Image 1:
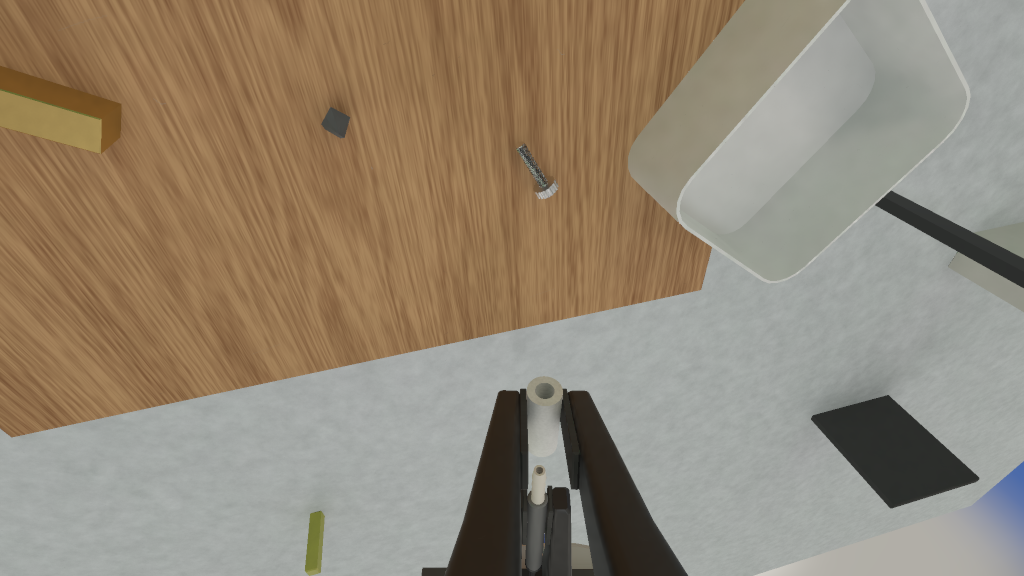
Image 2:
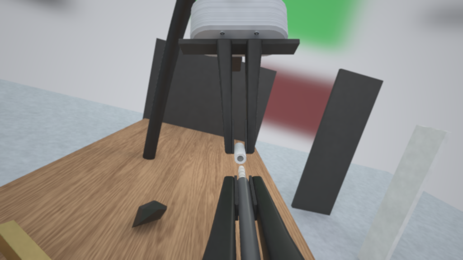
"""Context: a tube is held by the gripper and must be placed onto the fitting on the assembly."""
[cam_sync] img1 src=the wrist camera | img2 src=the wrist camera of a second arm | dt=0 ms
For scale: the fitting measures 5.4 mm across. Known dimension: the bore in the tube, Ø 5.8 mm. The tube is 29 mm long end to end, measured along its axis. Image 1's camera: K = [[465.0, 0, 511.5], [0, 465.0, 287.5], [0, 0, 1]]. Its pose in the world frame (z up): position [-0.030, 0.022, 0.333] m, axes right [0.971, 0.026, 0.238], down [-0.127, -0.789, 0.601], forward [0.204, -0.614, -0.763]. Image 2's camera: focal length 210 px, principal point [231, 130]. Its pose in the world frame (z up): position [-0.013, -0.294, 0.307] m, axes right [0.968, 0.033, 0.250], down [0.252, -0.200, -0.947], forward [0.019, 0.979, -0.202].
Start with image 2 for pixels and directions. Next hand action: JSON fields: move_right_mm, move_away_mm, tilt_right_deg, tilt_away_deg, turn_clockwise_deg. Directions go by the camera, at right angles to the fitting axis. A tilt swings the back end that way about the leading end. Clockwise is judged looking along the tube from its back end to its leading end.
{"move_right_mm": 0.0, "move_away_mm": 0.0, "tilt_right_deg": 0, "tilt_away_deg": 0, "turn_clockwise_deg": 0}
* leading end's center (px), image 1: [541, 442]
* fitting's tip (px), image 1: [539, 470]
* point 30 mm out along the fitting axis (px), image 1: [542, 424]
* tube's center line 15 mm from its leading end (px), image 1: [543, 417]
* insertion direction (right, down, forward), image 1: [0.01, 0.75, 0.66]
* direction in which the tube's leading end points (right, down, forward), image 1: [0.01, 0.75, 0.66]
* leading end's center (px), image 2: [240, 158]
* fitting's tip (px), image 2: [241, 168]
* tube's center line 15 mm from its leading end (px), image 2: [239, 152]
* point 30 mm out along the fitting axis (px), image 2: [239, 154]
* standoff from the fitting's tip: 19.0 mm
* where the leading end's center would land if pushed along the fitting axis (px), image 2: [241, 168]
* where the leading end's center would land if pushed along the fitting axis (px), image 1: [539, 470]
